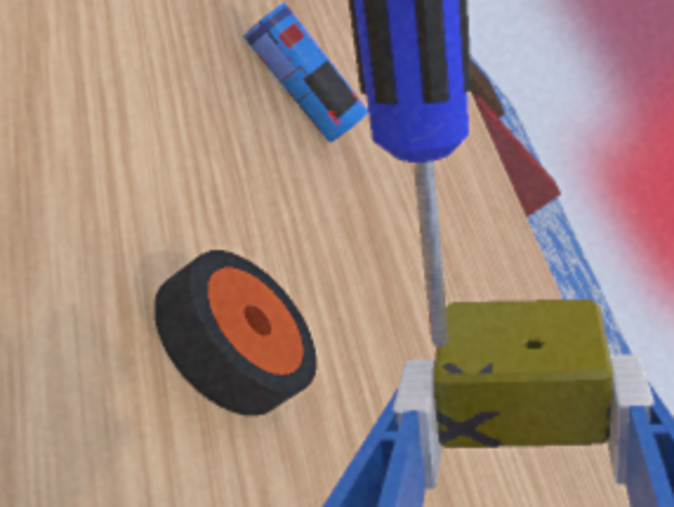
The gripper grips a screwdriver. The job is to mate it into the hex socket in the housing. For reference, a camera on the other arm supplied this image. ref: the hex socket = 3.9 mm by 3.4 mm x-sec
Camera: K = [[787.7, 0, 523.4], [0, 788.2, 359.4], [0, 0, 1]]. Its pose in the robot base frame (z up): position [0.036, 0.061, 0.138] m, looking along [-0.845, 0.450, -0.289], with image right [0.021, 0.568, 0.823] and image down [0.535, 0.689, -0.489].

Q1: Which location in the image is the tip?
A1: (440, 342)
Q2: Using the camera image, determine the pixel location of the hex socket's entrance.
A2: (533, 343)
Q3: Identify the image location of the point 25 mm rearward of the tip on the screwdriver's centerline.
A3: (428, 220)
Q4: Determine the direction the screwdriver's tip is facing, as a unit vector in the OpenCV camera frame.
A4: [0.02, 0.84, 0.55]
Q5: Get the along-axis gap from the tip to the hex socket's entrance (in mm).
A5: 0.2
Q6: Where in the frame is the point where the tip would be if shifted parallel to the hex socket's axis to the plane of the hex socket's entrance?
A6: (440, 343)
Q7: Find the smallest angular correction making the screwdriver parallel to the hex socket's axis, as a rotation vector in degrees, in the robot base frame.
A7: [0, -1, -1]
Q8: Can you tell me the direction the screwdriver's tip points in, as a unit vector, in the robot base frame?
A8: [-0.02, 0.83, -0.55]
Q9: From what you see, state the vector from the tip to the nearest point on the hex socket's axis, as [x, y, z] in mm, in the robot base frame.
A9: [0.9, 9.7, 14.8]
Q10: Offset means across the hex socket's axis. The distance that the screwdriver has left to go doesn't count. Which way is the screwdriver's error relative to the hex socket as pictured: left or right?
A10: Left
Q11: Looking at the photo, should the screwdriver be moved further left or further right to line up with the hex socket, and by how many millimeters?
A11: Further right, 17.6 mm
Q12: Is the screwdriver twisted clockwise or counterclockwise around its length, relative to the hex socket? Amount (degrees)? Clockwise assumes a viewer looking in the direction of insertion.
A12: Hard to tell from this view: probably between 31° clockwise and 28° counterclockwise. A closer look or another angle would help.
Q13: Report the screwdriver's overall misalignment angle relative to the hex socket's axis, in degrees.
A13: 1
